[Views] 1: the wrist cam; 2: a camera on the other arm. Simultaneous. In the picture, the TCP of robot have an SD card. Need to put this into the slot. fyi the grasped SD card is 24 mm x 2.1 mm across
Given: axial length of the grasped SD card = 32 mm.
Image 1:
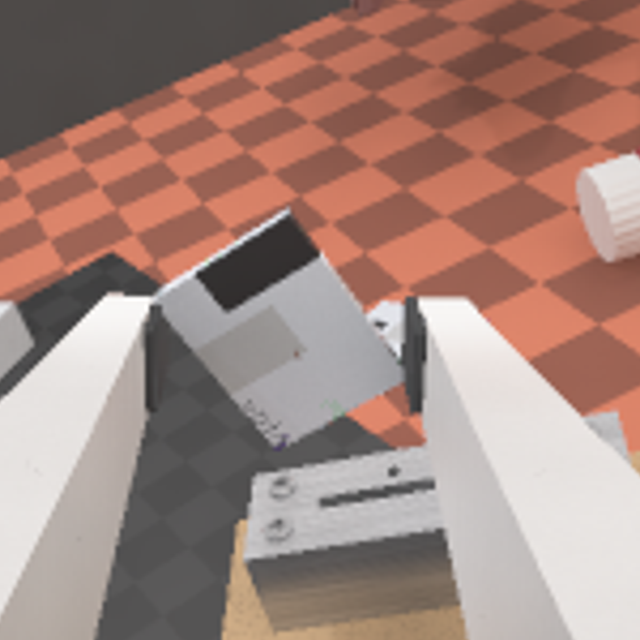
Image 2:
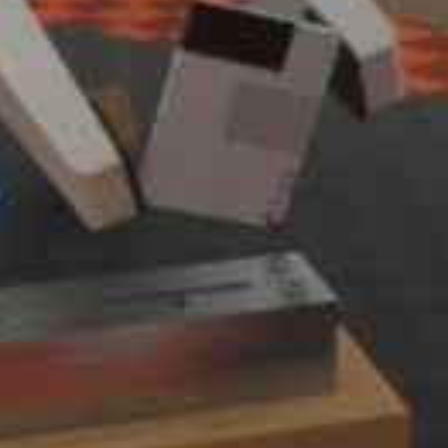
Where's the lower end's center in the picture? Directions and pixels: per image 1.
[342, 412]
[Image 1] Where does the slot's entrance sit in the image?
[394, 490]
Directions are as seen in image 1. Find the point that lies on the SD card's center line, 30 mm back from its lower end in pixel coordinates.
[226, 265]
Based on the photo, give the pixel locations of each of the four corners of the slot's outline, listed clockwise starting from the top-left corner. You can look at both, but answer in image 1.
[318, 497], [472, 470], [474, 482], [317, 509]
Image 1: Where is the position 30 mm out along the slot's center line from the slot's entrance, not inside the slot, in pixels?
[346, 333]
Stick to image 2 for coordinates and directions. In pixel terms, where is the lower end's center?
[206, 213]
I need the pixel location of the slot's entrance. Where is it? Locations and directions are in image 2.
[174, 293]
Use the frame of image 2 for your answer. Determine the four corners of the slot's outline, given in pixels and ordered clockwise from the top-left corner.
[97, 299], [247, 281], [252, 287], [100, 306]
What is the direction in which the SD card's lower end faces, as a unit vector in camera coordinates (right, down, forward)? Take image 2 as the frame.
[-0.28, 0.91, 0.30]
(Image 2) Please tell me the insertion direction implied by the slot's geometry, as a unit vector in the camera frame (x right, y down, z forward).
[0.04, 0.93, 0.36]
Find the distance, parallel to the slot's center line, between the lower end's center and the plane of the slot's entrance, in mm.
14.3 mm
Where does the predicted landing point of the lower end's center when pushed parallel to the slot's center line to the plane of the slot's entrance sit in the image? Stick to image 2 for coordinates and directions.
[208, 298]
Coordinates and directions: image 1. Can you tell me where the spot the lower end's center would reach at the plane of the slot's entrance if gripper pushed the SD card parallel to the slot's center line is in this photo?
[364, 482]
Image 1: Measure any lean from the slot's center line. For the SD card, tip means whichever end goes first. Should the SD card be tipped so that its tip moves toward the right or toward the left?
Its tip should move toward the left.
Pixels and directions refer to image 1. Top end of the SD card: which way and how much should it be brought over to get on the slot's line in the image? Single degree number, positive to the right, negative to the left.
17.9°
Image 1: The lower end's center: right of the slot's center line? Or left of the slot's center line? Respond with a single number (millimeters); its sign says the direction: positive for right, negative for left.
-4.0
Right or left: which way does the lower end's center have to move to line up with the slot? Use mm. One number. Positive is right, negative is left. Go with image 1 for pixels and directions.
4.0
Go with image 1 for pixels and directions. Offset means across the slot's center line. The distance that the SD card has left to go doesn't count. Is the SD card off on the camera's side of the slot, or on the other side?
the other side
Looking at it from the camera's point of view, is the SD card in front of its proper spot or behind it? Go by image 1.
behind
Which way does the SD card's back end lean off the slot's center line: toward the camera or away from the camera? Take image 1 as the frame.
Away
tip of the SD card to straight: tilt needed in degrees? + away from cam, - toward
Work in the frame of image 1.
+4.9°
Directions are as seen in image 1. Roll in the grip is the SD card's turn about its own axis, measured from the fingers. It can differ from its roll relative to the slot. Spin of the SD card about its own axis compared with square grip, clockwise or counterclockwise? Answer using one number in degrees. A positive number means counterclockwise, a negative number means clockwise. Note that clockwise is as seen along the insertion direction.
-1.5
